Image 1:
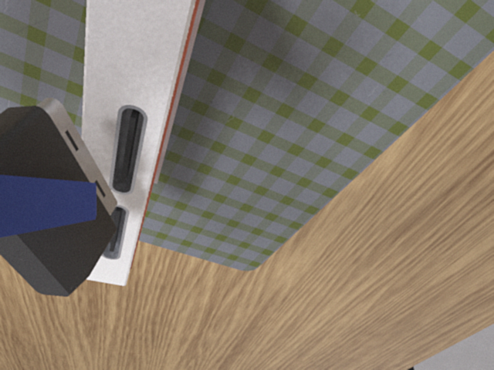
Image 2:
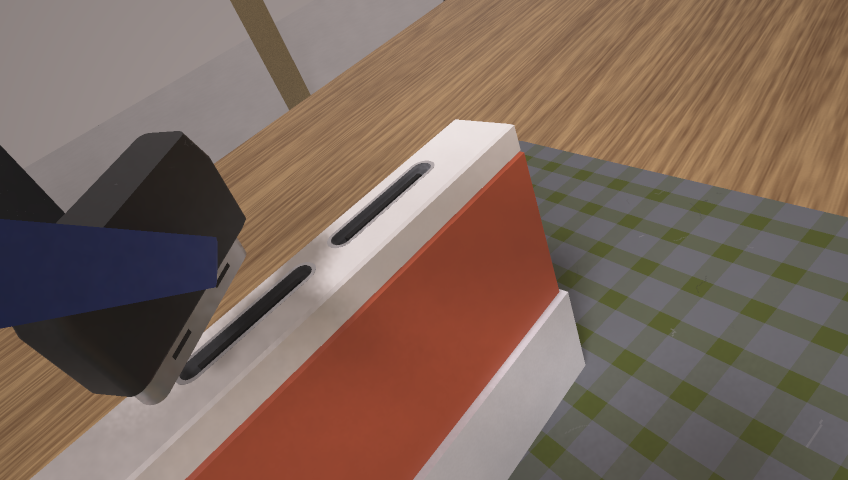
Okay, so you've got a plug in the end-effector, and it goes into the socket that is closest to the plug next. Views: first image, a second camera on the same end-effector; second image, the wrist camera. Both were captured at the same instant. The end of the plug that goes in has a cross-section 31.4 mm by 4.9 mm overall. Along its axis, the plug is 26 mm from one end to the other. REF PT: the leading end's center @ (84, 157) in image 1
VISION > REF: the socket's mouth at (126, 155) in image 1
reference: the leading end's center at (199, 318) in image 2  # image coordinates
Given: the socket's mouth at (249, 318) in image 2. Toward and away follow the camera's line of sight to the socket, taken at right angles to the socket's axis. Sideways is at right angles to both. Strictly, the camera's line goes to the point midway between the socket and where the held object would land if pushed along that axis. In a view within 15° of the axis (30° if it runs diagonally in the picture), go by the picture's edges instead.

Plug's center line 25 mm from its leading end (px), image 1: (14, 242)
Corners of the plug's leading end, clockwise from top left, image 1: (39, 98), (59, 97), (120, 205), (104, 205)
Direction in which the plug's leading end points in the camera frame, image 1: [0.19, -0.67, 0.72]
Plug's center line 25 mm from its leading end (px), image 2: (106, 208)
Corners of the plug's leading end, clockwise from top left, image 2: (227, 250), (250, 250), (163, 406), (136, 403)
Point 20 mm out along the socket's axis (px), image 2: (189, 243)
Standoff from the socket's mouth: 11.5 mm
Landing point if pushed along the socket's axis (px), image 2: (237, 359)
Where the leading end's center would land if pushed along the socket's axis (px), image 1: (99, 127)
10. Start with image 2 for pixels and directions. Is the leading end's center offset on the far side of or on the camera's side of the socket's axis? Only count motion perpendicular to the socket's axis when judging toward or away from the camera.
Camera's side
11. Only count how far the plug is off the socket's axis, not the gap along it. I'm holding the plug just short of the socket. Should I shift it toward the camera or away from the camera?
I should shift it away from the camera.
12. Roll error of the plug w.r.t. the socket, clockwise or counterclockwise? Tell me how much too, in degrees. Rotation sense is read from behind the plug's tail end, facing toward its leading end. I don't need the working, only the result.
Counterclockwise, 30.4°
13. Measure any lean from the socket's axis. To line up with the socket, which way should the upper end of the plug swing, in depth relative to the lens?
Away from the lens
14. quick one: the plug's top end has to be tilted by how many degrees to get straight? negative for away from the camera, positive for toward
-10.8°
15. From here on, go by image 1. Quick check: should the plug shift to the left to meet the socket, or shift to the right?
It should shift to the right.
